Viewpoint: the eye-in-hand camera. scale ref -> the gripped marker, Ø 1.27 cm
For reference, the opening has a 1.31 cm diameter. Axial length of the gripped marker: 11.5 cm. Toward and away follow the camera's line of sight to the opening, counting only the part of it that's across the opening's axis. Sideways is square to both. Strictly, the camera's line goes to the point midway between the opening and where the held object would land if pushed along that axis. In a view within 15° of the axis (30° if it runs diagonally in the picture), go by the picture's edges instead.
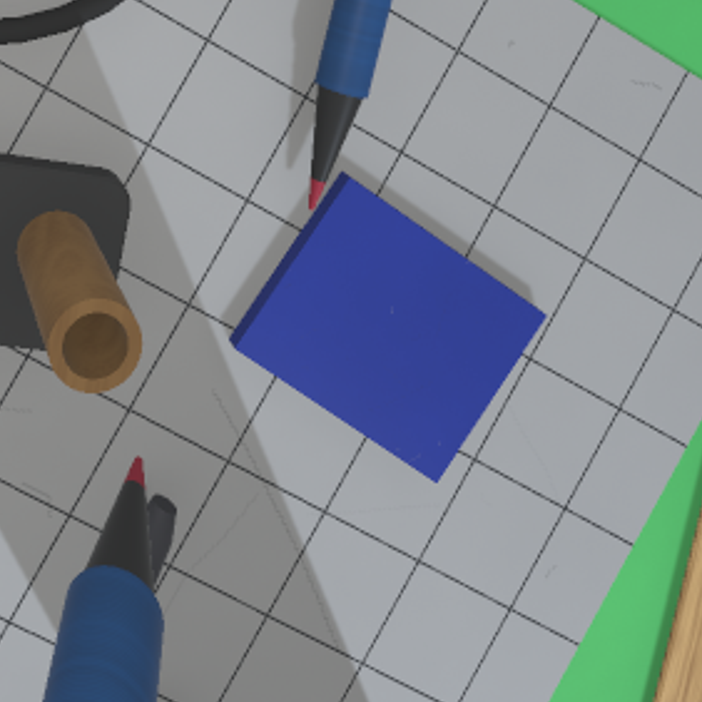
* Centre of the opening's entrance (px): (95, 345)
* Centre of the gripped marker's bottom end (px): (138, 460)
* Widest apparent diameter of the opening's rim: 69 px
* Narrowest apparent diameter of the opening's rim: 64 px
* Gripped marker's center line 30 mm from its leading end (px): (114, 613)
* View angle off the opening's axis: 32°
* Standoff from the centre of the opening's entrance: 33 mm
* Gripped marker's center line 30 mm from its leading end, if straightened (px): (203, 618)
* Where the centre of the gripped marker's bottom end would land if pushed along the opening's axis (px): (91, 345)
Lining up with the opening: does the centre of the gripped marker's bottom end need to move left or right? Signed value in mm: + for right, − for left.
+1
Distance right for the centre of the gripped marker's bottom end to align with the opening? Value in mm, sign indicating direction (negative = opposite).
+1
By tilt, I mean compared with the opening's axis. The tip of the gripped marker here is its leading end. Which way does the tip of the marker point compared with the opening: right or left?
Right
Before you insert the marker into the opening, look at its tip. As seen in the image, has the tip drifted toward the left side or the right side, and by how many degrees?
The right side, 20 degrees
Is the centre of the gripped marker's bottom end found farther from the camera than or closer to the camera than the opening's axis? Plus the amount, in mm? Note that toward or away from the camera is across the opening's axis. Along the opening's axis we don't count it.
0 mm
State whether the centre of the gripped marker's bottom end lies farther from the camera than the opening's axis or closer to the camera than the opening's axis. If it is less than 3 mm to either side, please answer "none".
none
